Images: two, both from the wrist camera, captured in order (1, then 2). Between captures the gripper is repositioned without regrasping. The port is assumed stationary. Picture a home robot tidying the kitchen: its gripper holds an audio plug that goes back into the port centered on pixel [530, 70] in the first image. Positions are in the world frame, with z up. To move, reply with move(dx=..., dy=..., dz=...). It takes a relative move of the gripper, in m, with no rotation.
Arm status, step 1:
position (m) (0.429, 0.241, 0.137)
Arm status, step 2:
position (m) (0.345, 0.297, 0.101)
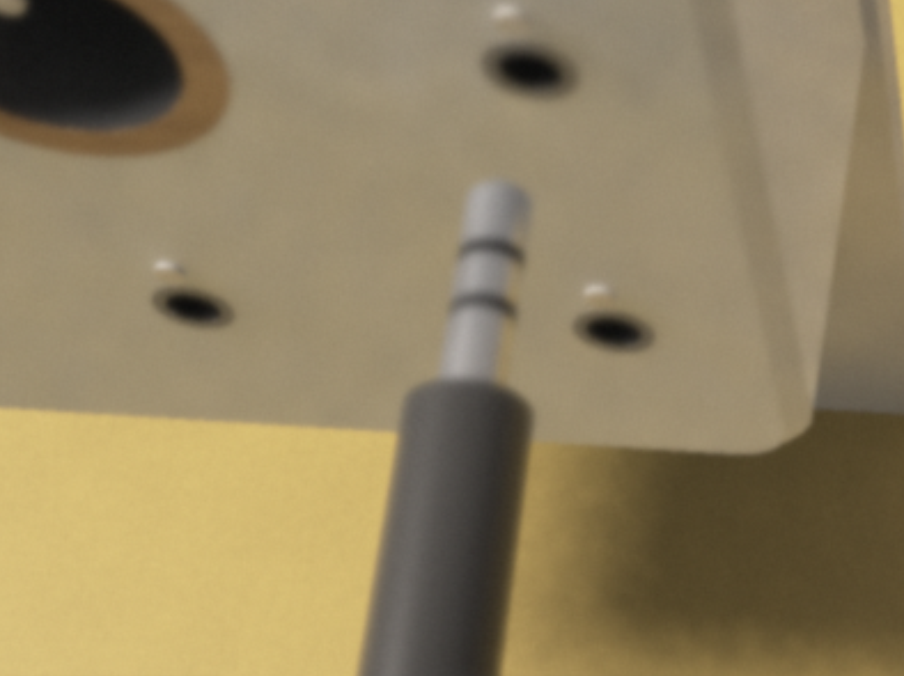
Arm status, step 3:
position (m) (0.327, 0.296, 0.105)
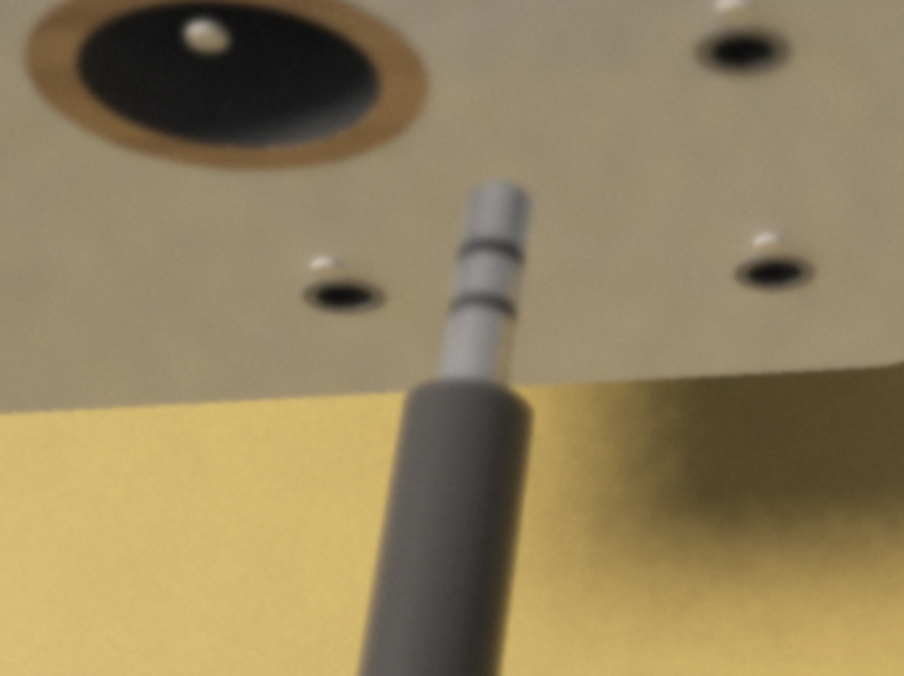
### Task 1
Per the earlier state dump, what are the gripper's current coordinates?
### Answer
(0.327, 0.296, 0.105)
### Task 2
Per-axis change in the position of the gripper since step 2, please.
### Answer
(-0.018, -0.001, 0.004)
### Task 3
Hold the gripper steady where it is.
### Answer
move(dx=0.000, dy=0.000, dz=0.000)
